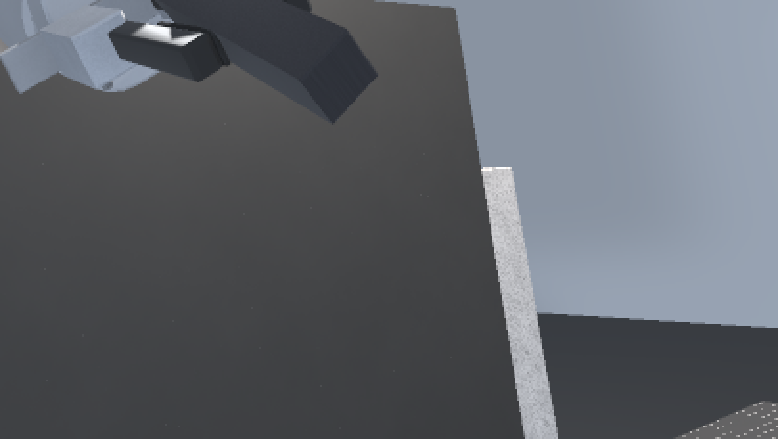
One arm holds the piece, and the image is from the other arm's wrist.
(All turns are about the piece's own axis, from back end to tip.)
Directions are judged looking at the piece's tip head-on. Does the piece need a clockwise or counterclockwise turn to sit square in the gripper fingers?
Clockwise

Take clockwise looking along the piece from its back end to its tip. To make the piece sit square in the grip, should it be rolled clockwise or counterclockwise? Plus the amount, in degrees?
17° counterclockwise

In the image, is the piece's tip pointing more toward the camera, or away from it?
Toward

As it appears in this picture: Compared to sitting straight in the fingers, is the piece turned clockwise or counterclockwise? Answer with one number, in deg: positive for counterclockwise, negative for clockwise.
17

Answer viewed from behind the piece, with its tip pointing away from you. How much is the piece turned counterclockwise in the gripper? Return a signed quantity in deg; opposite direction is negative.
-17
